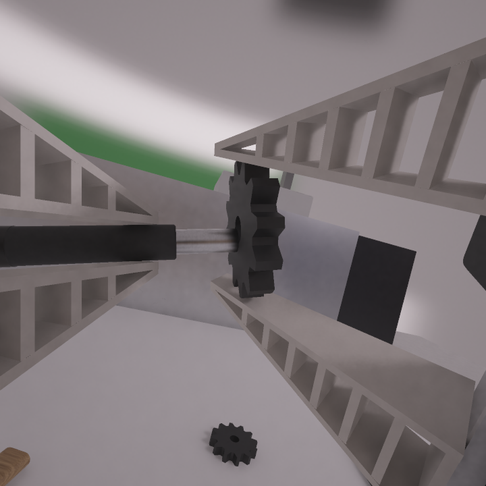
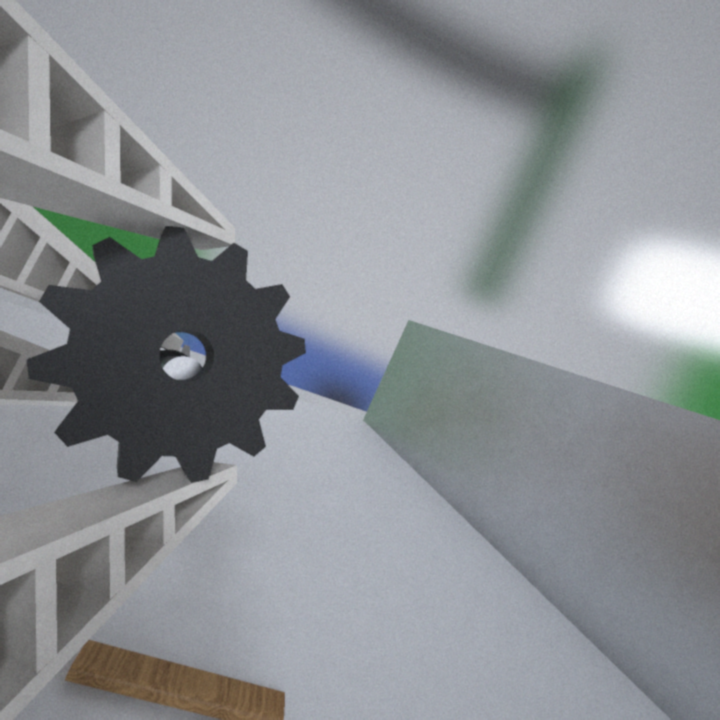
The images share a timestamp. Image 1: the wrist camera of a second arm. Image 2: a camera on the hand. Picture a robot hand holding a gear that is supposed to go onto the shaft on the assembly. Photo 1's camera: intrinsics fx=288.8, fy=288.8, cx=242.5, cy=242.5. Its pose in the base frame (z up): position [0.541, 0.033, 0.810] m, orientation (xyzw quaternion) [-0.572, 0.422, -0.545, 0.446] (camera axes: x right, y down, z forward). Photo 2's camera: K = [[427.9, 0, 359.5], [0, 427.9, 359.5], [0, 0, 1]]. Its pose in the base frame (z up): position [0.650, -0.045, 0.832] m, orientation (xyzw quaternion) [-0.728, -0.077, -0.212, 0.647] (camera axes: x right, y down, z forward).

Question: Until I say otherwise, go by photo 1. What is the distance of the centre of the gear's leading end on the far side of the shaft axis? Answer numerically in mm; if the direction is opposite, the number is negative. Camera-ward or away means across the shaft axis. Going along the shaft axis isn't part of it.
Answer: -2.0
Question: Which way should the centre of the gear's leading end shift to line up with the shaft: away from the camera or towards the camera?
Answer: Away
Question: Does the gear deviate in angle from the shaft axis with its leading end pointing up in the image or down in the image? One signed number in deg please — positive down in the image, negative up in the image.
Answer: 0
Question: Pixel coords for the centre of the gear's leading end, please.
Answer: [237, 229]
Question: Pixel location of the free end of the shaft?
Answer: [236, 240]
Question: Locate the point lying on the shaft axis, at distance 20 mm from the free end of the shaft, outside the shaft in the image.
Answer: [291, 238]
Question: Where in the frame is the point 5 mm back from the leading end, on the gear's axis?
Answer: [252, 229]
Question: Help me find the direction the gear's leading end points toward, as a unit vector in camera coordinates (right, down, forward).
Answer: [-0.97, 0.03, -0.23]
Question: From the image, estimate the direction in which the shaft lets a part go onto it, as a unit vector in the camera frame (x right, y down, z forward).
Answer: [-0.97, 0.03, -0.24]
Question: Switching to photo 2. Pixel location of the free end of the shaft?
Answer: [183, 377]
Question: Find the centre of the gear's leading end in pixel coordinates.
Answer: [181, 356]
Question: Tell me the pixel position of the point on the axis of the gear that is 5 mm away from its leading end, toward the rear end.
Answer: [185, 355]
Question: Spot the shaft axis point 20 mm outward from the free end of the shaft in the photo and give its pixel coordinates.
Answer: [204, 382]
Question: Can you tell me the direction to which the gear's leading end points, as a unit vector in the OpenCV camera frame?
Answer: [-0.51, 0.00, 0.86]
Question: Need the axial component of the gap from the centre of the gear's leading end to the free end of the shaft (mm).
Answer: 0.3
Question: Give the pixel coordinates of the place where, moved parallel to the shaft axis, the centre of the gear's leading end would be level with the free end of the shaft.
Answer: [180, 356]
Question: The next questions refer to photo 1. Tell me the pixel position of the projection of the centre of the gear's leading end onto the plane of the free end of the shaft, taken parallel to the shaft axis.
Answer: [237, 229]
